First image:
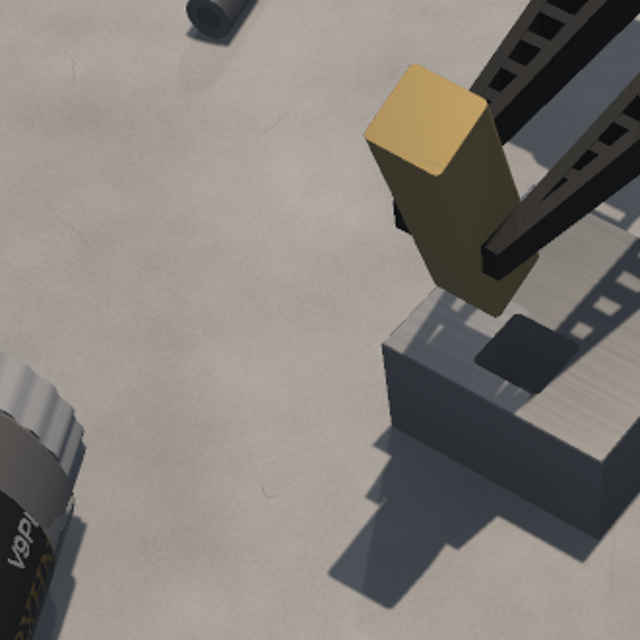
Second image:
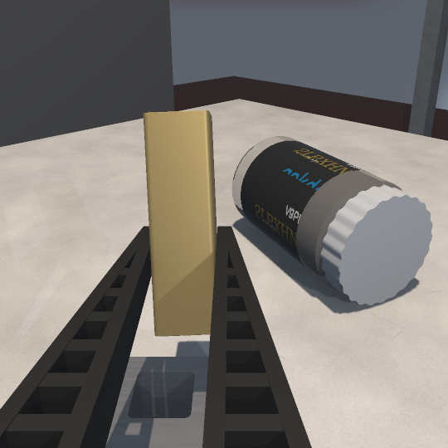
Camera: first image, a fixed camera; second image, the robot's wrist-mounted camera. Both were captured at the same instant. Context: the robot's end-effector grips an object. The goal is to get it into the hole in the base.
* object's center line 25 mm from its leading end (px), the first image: (460, 205)

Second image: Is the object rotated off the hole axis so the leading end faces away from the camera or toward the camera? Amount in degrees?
19.2° toward

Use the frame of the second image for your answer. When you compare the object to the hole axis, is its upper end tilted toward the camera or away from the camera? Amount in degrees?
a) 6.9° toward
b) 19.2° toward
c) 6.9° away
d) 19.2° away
d
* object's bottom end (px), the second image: (189, 324)
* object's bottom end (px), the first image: (486, 268)

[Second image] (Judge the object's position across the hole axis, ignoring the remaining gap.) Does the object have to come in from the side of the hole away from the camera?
Yes

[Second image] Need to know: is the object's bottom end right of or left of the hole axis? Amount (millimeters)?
8 mm right

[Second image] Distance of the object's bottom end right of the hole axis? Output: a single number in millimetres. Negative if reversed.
8
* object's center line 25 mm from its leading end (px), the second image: (184, 229)
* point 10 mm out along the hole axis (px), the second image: (160, 364)
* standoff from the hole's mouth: 21 mm
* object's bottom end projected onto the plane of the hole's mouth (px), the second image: (192, 388)
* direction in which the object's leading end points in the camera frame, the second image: [0.04, 1.00, 0.06]
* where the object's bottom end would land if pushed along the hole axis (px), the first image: (490, 343)
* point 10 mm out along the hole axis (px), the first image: (525, 319)
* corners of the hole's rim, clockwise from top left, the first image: (516, 311), (582, 345), (537, 397), (470, 361)
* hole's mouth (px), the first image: (526, 353)
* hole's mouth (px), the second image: (162, 393)

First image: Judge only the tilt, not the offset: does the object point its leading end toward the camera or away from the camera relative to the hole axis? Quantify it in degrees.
16.9° away

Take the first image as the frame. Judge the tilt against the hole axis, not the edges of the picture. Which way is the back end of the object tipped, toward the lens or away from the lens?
Toward the lens
